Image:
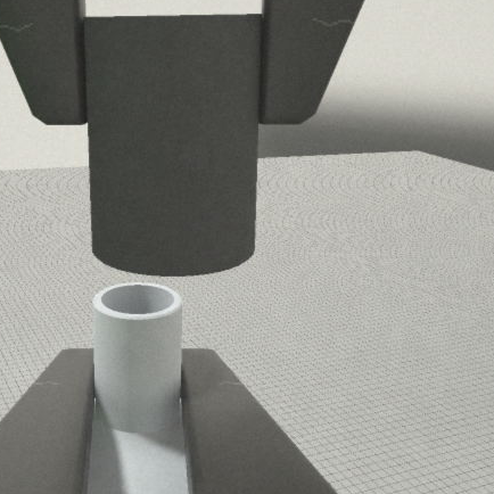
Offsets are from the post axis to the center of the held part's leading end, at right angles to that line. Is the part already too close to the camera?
Yes

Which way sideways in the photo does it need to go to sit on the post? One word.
left

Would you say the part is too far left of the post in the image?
No
